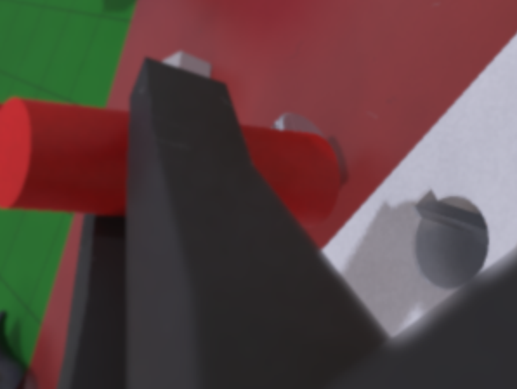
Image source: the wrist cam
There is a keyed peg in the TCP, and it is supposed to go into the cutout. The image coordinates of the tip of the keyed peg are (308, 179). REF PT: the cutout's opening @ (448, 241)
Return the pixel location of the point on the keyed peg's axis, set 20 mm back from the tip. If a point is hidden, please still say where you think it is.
(182, 167)

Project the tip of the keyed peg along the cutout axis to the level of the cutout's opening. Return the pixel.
(432, 219)

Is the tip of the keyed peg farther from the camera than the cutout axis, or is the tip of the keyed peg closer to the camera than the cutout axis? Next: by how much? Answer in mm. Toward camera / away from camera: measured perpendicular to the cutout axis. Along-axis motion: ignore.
3.7 mm farther

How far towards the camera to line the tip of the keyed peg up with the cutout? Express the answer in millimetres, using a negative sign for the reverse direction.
3.7

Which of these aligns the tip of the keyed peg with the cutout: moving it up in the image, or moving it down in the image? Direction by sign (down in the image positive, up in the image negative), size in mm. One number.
2.2

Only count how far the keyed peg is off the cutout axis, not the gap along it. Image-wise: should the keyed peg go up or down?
Down

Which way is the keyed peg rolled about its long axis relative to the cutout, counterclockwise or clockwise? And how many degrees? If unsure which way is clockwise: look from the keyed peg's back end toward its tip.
11° counterclockwise

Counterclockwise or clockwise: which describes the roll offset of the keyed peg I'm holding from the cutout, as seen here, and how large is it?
Counterclockwise, 11°.

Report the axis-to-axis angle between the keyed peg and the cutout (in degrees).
10
